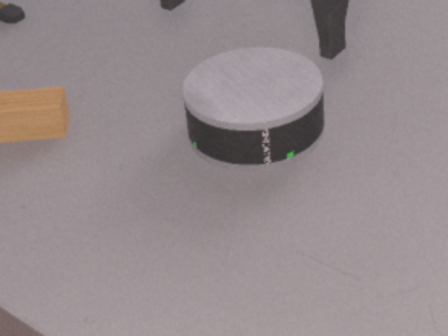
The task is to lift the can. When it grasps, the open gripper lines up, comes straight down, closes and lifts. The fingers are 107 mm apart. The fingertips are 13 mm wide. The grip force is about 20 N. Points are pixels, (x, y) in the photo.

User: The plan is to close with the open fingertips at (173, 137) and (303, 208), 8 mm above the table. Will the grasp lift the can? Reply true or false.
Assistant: false
